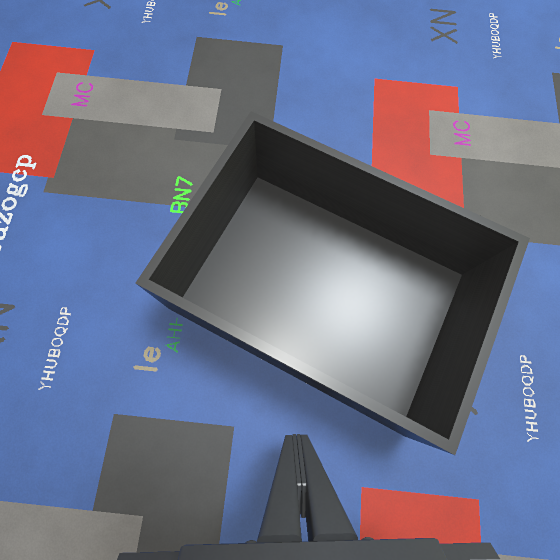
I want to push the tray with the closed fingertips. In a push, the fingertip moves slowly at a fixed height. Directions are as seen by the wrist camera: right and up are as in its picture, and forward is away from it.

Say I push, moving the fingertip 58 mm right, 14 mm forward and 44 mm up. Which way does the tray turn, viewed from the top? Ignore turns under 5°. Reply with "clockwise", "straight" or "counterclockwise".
counterclockwise

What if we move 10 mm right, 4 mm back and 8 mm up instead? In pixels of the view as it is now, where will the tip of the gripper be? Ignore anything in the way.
[319, 434]

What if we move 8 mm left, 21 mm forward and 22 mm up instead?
[279, 385]
